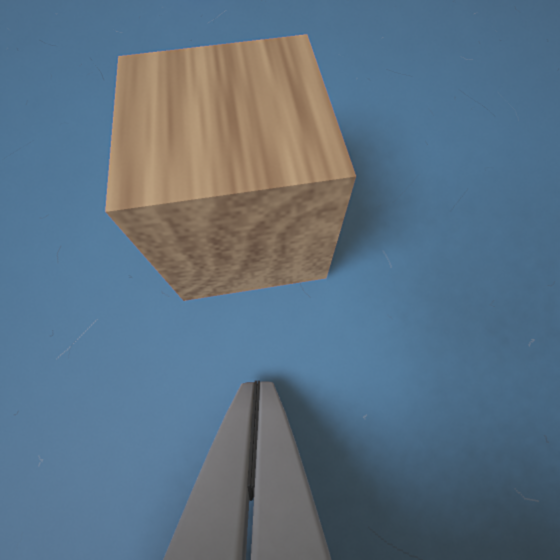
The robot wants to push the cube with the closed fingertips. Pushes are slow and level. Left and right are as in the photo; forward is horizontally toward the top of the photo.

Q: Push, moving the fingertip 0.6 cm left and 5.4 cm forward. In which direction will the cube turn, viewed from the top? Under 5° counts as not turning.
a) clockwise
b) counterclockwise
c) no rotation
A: c

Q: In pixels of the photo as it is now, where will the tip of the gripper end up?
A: (249, 260)

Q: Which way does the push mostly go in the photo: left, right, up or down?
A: up

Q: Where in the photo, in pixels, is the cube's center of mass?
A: (237, 183)

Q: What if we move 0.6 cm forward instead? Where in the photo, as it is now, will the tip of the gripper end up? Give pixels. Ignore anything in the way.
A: (258, 371)

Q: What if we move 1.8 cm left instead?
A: (210, 387)
